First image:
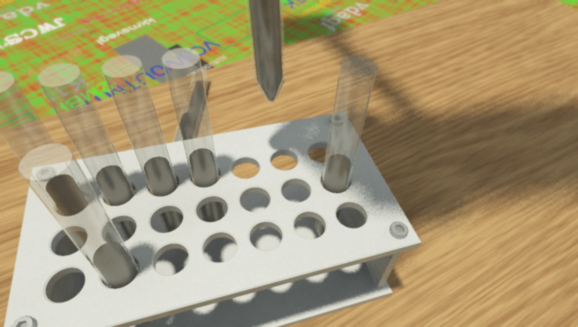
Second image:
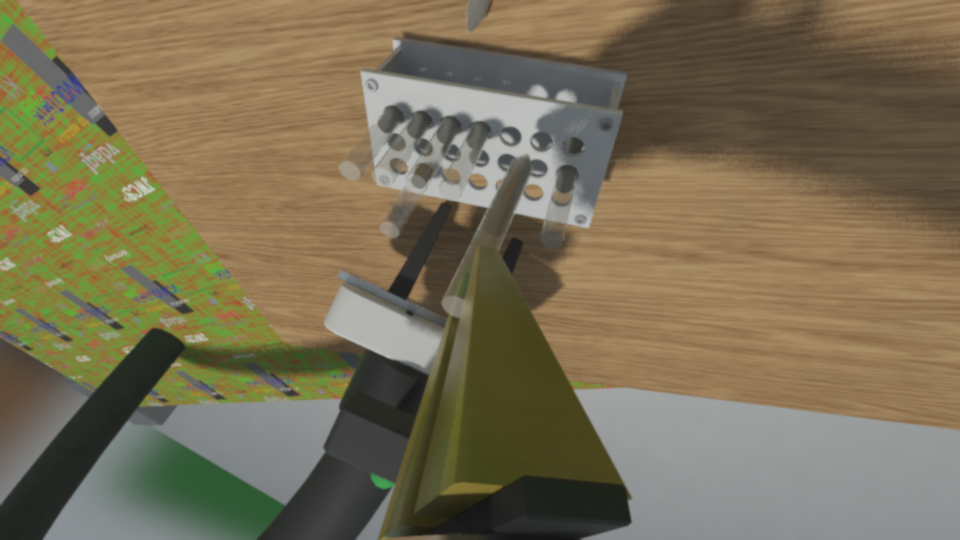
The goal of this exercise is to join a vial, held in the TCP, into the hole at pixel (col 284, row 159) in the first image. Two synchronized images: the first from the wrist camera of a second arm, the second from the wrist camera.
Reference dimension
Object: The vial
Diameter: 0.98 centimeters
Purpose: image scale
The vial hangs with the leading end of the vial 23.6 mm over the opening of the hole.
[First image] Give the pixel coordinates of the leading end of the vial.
(271, 100)
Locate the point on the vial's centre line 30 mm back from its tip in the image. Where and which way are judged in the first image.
(265, 16)
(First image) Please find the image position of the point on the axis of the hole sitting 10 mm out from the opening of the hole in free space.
(285, 140)
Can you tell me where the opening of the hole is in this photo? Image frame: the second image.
(541, 142)
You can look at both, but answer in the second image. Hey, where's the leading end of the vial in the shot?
(526, 156)
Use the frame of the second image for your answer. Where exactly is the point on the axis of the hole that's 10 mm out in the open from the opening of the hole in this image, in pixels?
(537, 153)
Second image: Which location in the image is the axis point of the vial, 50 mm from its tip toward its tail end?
(493, 228)
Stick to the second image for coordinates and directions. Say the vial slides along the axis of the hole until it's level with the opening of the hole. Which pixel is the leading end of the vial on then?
(536, 128)
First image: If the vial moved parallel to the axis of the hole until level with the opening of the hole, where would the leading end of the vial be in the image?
(271, 148)
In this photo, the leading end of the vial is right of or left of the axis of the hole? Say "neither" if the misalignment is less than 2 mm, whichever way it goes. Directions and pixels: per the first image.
left
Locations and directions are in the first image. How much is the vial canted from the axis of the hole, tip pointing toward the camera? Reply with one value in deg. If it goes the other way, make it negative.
0
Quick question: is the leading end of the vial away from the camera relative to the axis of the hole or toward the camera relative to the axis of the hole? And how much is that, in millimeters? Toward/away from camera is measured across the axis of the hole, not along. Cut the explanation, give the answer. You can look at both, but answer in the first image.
away, 5.3 mm
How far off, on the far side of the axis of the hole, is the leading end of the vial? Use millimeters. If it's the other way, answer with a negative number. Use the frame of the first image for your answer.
5.3
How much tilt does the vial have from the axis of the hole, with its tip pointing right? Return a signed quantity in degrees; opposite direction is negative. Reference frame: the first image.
3
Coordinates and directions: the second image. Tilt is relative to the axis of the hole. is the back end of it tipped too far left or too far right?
left
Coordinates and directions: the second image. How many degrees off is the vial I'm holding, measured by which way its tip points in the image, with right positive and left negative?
3°
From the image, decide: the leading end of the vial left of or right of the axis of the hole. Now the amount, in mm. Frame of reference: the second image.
left, 4.3 mm
